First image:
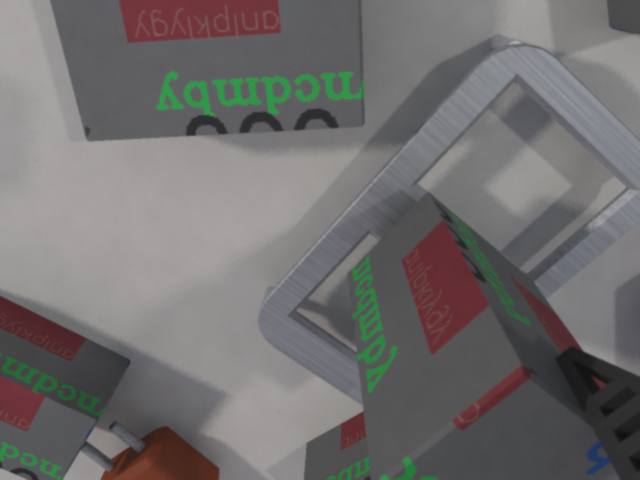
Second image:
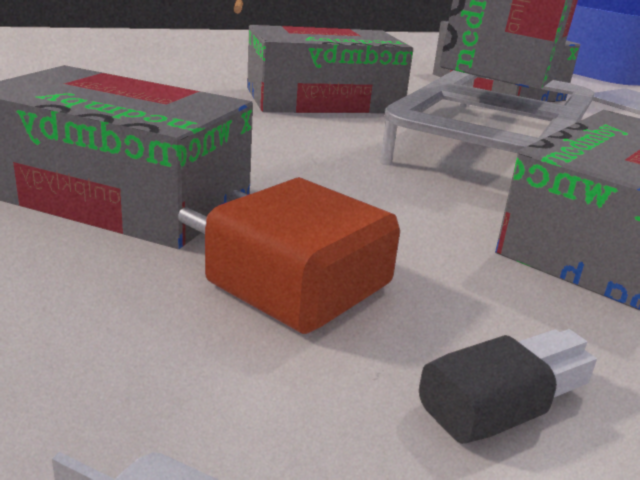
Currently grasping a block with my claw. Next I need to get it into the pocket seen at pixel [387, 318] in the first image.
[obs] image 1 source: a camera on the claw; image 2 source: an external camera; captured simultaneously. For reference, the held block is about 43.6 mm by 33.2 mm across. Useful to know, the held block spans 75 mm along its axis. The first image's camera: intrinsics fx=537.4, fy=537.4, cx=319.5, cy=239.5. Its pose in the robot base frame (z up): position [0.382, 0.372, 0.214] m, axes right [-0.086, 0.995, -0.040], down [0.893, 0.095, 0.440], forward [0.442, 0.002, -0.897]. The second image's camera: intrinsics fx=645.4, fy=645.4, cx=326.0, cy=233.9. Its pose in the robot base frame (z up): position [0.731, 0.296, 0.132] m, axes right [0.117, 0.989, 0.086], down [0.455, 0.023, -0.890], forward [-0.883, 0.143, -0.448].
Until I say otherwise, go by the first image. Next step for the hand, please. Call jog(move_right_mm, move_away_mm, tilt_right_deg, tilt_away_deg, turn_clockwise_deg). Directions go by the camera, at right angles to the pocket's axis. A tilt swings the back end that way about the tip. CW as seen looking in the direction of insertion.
jog(-18.7, 18.7, -3, -1, -1)
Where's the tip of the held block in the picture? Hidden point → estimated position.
[439, 275]
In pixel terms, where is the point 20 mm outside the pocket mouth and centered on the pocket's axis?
[392, 356]
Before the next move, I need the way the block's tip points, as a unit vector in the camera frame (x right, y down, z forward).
[-0.01, -0.44, 0.90]
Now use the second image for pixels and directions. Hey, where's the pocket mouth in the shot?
[486, 111]
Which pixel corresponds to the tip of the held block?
[497, 73]
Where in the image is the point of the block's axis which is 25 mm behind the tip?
[512, 14]
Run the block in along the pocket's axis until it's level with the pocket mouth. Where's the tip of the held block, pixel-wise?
[493, 97]
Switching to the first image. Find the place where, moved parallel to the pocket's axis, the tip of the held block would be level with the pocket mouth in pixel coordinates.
[434, 258]
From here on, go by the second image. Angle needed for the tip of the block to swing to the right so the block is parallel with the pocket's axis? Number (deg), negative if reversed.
+3
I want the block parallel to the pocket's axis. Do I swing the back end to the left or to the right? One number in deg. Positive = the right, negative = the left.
-3
